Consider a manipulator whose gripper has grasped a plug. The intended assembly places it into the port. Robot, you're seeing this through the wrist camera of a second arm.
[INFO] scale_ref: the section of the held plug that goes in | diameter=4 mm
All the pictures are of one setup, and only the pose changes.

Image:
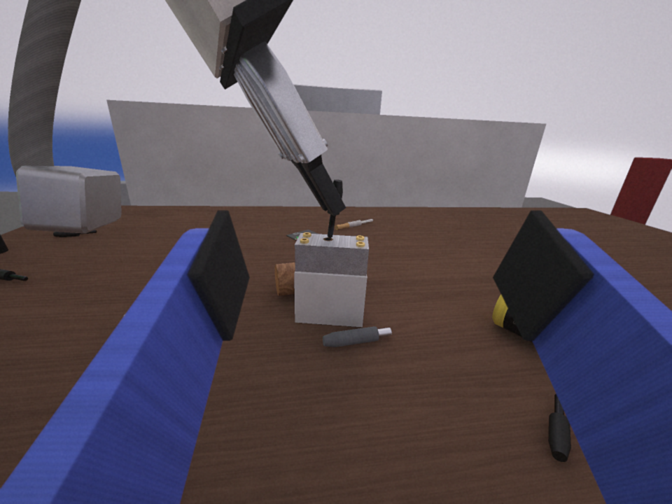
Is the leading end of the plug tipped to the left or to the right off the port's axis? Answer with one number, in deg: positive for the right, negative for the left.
-6
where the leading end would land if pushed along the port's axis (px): x=329, y=237
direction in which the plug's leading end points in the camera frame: [-0.14, 0.89, 0.43]

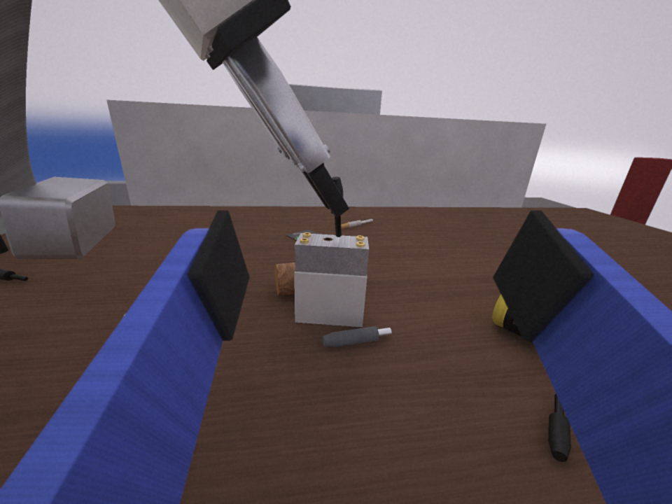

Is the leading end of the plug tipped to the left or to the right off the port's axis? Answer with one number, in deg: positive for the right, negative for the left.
5
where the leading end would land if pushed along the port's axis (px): x=338, y=242
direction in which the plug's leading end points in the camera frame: [0.05, 0.86, 0.50]

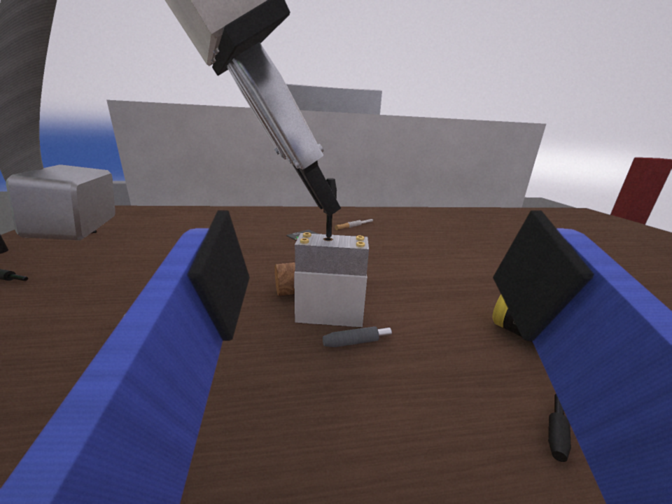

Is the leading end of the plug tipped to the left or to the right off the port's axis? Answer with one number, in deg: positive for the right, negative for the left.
0
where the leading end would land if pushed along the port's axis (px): x=328, y=238
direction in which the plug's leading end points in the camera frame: [-0.04, 0.92, 0.39]

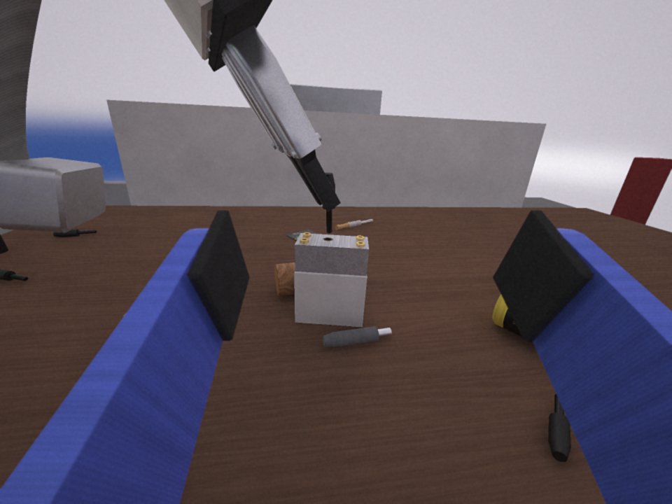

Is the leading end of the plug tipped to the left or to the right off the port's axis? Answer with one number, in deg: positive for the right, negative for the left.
3
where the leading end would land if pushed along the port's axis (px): x=329, y=240
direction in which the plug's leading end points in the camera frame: [0.01, 0.89, 0.46]

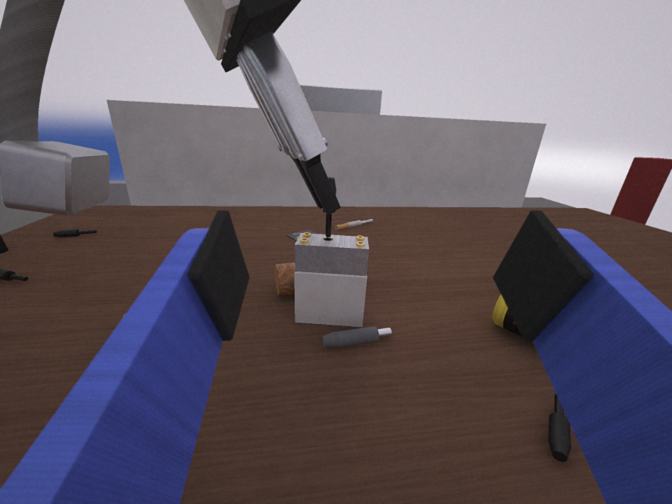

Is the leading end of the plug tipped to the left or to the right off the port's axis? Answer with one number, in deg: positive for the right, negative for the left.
0
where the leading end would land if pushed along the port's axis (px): x=328, y=239
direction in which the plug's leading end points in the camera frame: [-0.04, 0.92, 0.39]

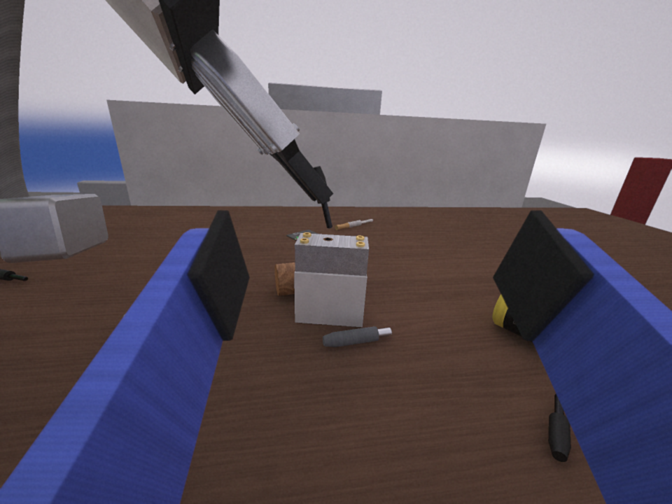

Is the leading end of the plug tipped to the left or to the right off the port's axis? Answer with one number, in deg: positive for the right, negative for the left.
14
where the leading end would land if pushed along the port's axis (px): x=329, y=242
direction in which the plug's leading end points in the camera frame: [0.21, 0.91, 0.35]

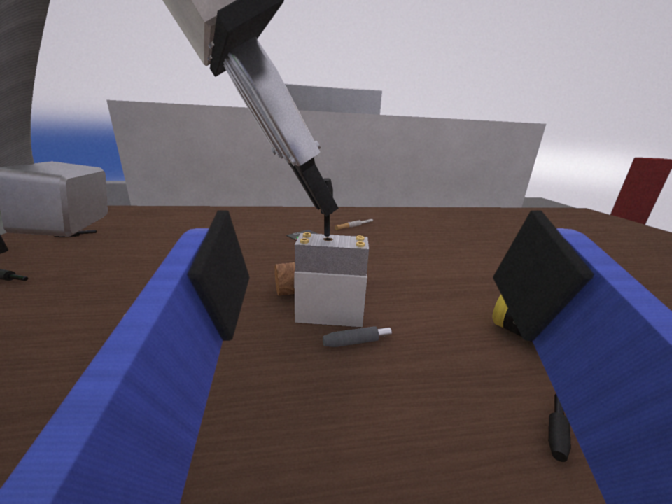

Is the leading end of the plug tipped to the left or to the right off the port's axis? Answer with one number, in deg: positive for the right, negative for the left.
2
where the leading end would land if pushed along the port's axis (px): x=327, y=238
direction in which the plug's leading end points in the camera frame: [-0.01, 0.87, 0.50]

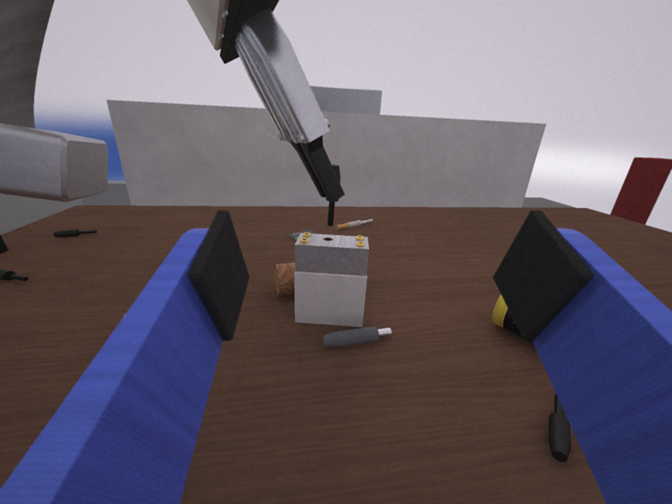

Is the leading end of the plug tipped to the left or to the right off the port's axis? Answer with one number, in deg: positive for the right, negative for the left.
-2
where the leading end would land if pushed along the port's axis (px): x=329, y=239
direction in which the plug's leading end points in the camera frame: [-0.08, 0.90, 0.42]
